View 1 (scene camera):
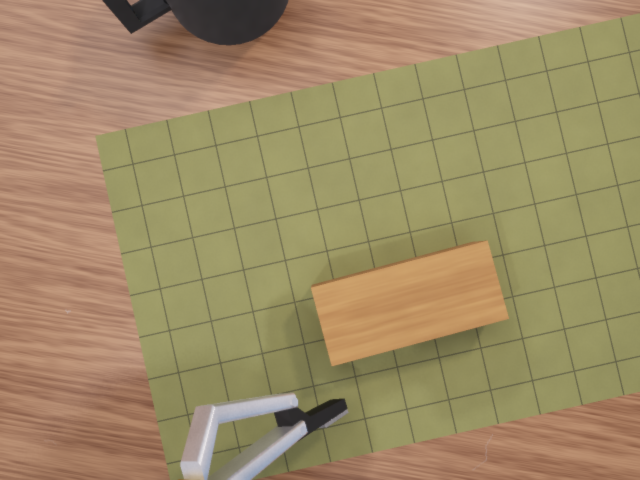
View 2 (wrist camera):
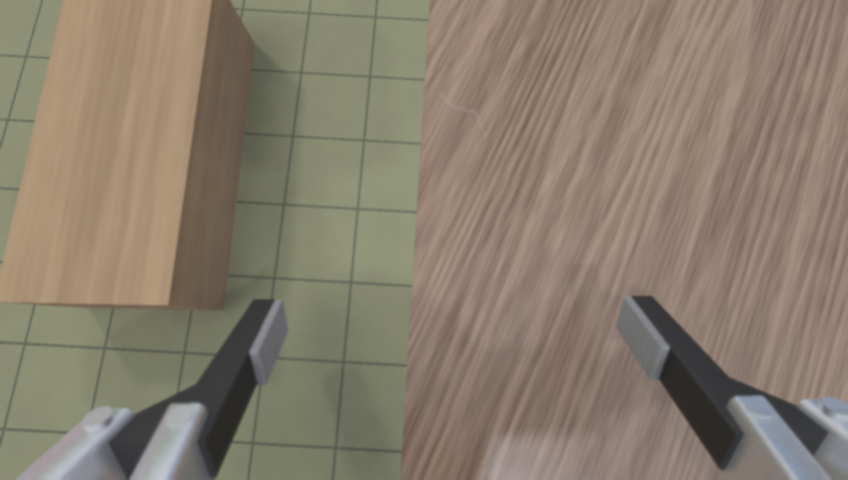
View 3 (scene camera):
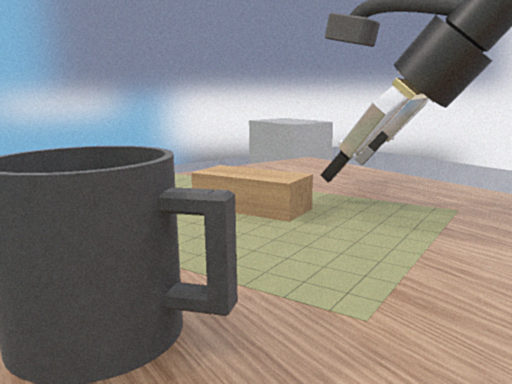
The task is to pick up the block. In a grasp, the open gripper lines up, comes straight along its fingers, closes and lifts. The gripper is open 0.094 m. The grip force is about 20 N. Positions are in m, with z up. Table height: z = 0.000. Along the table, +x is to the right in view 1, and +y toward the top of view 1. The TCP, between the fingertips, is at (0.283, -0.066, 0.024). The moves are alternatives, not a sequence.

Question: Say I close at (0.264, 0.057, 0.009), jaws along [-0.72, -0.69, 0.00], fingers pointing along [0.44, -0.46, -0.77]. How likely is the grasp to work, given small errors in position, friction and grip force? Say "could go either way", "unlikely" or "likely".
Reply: unlikely

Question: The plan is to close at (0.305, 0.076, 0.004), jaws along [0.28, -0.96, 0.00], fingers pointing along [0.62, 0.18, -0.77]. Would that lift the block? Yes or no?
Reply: No

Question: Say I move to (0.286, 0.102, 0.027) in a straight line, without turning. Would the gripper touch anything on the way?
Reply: Yes.

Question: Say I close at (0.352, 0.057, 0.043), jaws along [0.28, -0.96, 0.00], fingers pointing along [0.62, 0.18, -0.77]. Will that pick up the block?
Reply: No

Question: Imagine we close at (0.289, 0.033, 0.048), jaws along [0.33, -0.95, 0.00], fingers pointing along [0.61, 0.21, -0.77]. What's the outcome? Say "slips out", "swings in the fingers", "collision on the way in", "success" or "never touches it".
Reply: never touches it

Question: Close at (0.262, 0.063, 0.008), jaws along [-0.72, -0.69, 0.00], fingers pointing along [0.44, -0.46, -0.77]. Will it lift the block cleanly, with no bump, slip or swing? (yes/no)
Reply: no

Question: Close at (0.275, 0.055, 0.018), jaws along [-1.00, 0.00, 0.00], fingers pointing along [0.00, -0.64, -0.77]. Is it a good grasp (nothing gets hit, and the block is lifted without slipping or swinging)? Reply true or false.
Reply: false

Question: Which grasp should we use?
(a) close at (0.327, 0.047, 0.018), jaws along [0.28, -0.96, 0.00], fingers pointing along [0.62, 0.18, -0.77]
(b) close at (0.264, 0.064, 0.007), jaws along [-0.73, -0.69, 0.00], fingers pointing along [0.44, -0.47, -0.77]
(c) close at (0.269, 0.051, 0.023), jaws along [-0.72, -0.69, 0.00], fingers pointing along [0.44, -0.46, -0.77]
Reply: (a)

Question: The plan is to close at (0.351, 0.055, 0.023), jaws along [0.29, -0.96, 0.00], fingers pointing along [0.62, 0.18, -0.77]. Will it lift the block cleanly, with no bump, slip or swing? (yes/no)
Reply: yes
